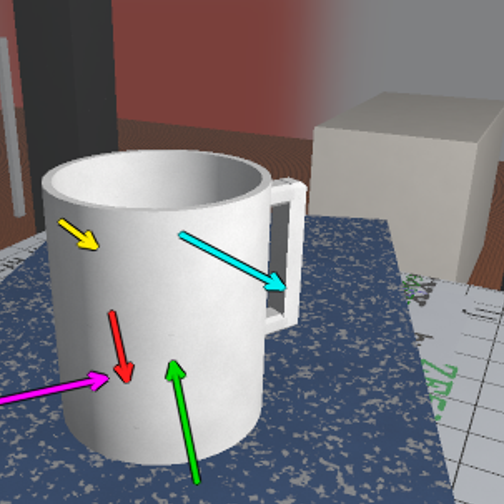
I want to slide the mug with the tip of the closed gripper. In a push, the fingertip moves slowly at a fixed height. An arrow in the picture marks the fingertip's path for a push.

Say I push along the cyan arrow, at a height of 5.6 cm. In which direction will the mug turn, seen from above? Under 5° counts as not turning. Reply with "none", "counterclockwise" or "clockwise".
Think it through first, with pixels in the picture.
The push goes from (181, 234) to (281, 287).
In the picture, it goes mostly right.
The center of mass is at (173, 308). Projected to the push's height, it's at (172, 281).
The push's line passes above the center of mass.
Pushing right, above the center of mass, turns it clockwise.
Answer: clockwise
